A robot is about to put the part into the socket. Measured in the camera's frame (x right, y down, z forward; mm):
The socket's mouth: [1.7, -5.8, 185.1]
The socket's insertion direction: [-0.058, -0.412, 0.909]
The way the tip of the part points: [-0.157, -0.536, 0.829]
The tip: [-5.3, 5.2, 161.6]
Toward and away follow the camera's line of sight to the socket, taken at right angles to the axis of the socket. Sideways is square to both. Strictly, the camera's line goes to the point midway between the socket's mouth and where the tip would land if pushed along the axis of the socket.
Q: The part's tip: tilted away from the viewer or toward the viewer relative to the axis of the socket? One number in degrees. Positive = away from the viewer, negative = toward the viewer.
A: -9

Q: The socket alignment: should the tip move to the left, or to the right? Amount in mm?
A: 8.5 mm right

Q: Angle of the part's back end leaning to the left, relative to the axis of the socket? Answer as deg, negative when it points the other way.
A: -5
